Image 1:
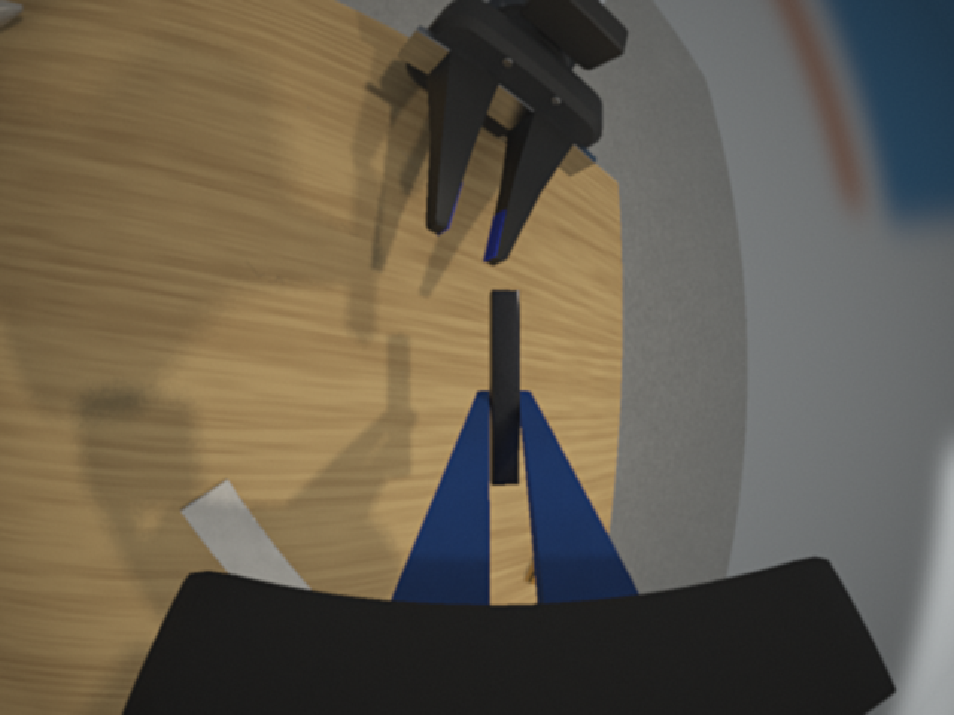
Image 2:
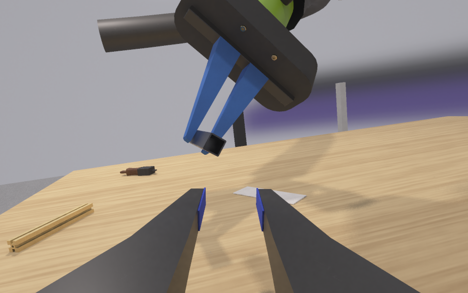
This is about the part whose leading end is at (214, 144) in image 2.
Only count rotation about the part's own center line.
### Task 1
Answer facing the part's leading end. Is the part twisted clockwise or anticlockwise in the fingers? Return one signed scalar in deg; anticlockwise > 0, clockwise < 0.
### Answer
7
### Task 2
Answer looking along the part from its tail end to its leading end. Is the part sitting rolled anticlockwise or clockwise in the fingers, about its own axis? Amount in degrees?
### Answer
Clockwise, 7°
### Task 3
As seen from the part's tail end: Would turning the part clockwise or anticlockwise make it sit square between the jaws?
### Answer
Anticlockwise
